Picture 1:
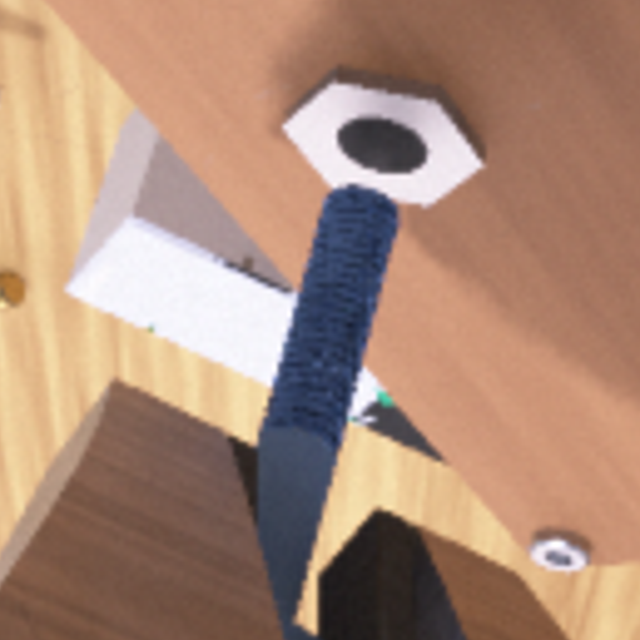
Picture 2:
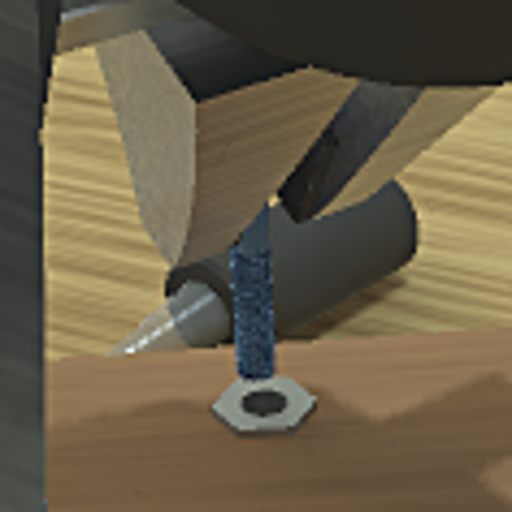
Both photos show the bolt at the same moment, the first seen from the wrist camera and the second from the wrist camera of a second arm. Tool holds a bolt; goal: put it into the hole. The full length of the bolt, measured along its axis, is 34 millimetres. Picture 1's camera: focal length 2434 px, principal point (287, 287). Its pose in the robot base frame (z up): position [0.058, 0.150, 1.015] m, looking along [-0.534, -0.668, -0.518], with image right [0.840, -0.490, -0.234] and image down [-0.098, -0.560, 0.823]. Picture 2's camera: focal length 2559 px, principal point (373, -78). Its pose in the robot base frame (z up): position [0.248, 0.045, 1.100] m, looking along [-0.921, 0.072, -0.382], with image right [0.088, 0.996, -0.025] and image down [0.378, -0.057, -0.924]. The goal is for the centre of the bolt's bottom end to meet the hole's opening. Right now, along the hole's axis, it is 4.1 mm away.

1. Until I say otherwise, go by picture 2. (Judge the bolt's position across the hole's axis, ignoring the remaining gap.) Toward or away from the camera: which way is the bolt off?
Away from the camera

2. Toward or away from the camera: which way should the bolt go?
Toward the camera

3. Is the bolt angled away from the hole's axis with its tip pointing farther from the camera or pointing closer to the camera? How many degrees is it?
0.0°

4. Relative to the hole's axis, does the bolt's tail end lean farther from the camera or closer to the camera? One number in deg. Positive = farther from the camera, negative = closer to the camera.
0.0

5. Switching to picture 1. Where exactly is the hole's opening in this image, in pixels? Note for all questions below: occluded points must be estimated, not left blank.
(382, 146)

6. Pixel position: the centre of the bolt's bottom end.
(363, 206)

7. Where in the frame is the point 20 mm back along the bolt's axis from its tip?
(287, 485)

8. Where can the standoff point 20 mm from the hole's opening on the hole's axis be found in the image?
(308, 417)

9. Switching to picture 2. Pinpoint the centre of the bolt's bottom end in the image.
(256, 371)

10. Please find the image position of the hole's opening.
(264, 402)

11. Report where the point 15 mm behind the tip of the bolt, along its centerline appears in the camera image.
(251, 264)

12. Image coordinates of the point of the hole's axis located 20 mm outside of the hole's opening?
(257, 260)

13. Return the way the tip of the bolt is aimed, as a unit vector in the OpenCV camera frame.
[0.03, 0.92, 0.38]

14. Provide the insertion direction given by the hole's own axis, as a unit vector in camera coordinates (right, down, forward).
[0.03, 0.92, 0.38]

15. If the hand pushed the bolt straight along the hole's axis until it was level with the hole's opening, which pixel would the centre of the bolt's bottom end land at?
(258, 400)

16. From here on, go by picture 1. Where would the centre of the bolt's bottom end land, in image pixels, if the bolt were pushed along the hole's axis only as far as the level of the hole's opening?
(377, 154)
